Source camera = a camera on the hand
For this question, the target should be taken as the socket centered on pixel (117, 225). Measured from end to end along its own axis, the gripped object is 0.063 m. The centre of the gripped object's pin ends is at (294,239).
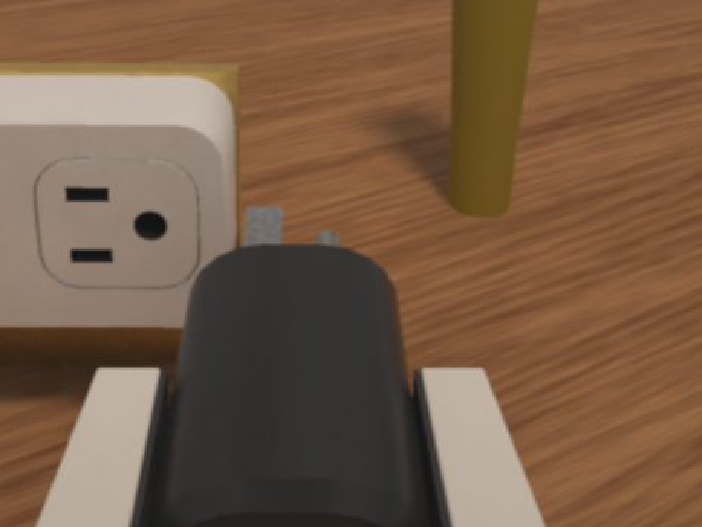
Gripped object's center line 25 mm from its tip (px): (292,339)
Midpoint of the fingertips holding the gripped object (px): (290,413)
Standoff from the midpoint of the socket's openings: 3 mm
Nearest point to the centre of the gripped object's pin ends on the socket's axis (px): (114,236)

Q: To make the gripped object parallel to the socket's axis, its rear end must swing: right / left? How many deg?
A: 0°

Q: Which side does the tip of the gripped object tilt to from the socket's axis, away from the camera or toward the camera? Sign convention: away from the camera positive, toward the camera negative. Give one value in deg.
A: -3

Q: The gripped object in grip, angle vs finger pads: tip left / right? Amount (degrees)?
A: 1° right
